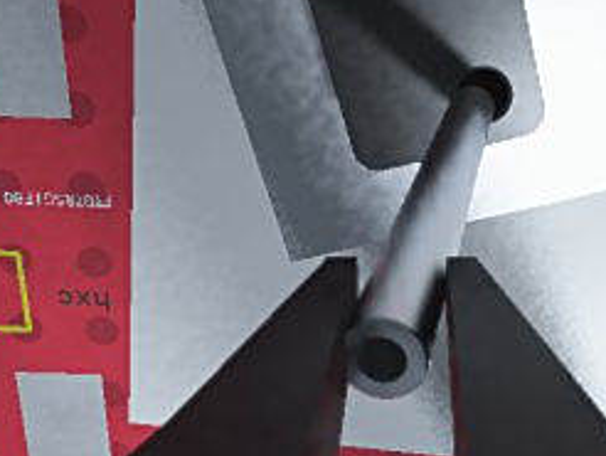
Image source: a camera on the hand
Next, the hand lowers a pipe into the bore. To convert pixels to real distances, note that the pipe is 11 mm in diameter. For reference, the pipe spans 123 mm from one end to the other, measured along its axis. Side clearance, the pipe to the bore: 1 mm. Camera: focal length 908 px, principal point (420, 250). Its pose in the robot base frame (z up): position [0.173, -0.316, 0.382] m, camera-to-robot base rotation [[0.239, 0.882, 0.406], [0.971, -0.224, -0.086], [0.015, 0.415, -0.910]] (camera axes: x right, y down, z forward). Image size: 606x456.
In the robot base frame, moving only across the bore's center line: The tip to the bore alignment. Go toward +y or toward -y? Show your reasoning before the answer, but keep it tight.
Move to the right ≈ 3.5 mm, along [-0.04, 1.00, 0.00]
Move further from the camera ≈ 0.8 mm, along [1.00, 0.04, 0.00]
y: 3.5 × 1.0 + 0.8 × 0.04 = 3.5 mm
Final answer: +y
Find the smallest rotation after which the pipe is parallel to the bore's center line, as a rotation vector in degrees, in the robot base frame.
[-8, 4, 0]
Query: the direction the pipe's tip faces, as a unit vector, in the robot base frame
[0.07, 0.14, -0.99]
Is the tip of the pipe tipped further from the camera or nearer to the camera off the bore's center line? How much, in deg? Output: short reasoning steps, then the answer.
Tip at (471, 108)
50 mm back along its center line: (449, 171)
If it were straight, that would be at (488, 180)
The difference has a component of 18.1 px nearer to the camera
At about 4.95 px/mm, that's 18.1 / 4.95 = 3.7 mm
Its back end leans asin(3.7 / 50) = 4° that way, so its tip points further from the camera
Final answer: 4 deg further
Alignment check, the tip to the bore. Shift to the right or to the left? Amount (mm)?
3.5 mm right
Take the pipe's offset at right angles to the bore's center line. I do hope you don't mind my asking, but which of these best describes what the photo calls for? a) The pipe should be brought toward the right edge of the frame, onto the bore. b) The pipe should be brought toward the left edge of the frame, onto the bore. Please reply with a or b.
a
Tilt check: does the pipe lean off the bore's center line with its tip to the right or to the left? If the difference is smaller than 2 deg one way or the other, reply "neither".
right
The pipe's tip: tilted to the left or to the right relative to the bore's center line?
right
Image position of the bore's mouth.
(482, 95)
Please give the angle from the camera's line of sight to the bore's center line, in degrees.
16
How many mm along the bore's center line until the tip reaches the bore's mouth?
11.1 mm
